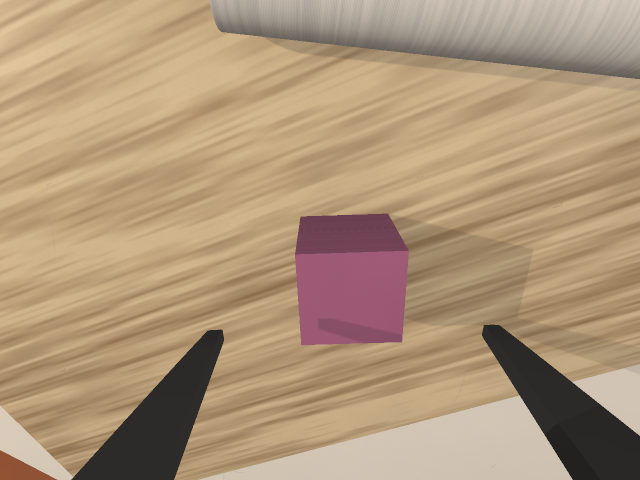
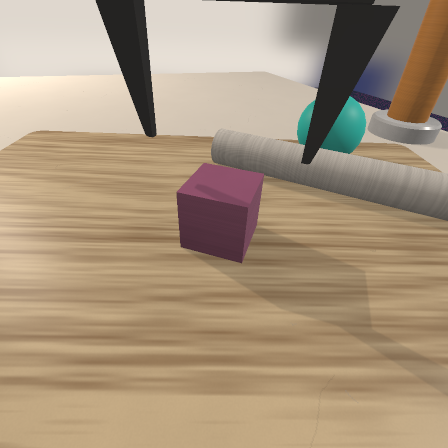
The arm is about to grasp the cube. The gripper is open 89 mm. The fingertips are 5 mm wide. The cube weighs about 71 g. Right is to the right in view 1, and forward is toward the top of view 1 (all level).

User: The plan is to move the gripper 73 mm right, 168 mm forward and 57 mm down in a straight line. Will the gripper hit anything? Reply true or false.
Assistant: true
